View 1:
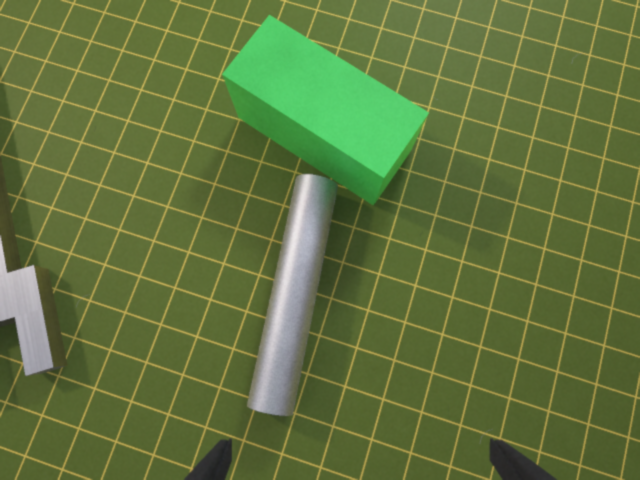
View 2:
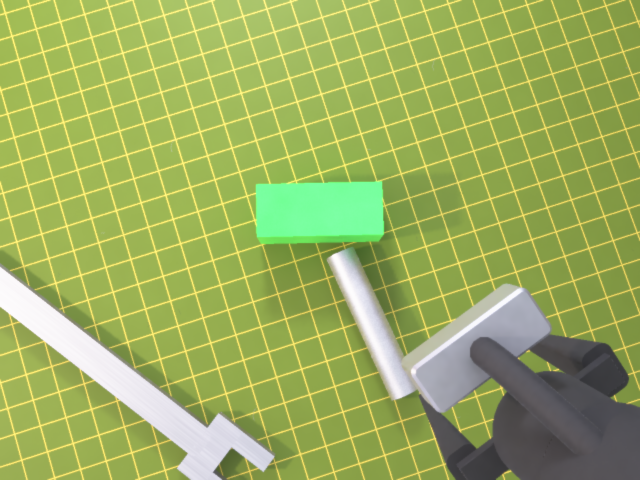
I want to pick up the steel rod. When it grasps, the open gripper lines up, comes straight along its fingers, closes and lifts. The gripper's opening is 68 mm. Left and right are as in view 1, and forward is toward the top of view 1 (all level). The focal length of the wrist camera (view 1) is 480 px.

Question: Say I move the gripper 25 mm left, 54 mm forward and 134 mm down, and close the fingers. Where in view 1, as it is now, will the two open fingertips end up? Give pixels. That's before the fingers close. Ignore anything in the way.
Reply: [235, 291] and [356, 291]

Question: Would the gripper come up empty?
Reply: No.
